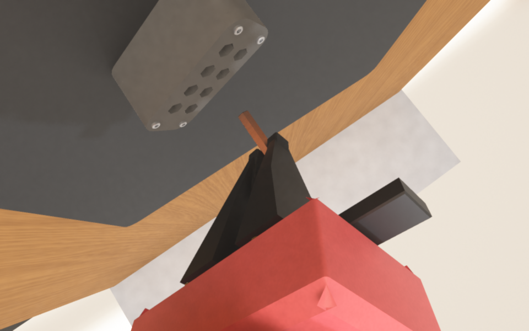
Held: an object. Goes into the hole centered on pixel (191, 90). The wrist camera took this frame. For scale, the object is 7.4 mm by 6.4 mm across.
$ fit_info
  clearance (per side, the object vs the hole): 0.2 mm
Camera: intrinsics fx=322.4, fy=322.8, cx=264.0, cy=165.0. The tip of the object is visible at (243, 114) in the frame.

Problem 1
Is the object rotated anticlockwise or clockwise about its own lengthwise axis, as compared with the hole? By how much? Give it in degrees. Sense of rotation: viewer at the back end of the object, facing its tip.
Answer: Can't tell exactly from this view: somewhere between 15° clockwise and 14° anticlockwise. I'd look again from closer, or from another side.
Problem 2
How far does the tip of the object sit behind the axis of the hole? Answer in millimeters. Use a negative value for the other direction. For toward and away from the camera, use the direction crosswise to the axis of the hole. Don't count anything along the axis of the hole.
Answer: 38
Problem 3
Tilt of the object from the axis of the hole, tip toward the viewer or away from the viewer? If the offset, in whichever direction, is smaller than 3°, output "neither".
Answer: neither
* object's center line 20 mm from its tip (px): (263, 143)
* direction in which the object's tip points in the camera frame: [-0.56, -0.81, 0.15]
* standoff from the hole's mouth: 10 mm
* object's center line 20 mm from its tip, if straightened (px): (263, 143)
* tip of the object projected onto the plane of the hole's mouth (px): (233, 100)
